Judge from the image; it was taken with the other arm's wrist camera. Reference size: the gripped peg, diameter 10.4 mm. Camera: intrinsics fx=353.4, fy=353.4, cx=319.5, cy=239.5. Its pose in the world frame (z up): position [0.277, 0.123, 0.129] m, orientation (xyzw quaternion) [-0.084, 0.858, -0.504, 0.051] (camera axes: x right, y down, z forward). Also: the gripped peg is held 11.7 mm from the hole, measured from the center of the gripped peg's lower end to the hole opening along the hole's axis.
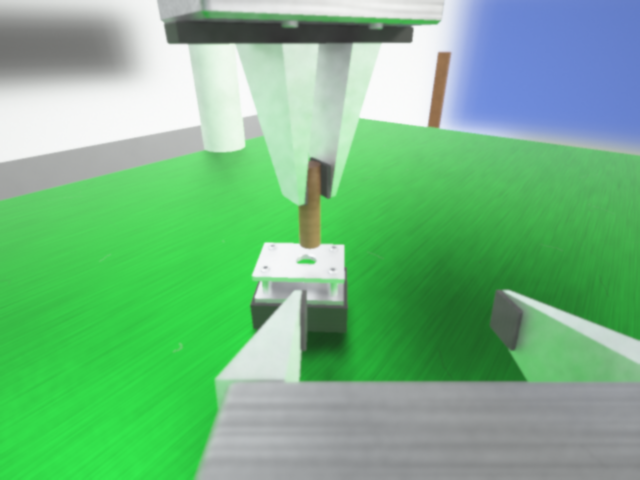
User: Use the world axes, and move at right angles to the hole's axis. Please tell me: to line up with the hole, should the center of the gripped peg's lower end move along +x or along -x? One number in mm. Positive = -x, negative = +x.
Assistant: -3
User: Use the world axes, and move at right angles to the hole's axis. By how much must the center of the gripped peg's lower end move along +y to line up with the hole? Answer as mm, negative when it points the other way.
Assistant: -3
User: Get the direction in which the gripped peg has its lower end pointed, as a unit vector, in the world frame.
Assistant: [0.00, 0.00, -1.00]
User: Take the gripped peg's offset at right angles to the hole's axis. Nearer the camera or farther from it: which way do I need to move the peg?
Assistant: Farther from it.
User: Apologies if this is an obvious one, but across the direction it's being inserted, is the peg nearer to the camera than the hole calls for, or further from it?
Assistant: nearer
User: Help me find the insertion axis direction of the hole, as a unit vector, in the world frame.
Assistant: [0.00, 0.00, -1.00]
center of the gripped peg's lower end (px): (310, 243)
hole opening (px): (306, 259)
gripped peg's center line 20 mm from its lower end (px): (309, 206)
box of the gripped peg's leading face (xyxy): [299, 238, 320, 249]
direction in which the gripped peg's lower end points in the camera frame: [0.00, 0.87, 0.49]
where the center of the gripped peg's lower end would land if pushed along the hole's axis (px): (310, 263)
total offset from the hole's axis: 4 mm
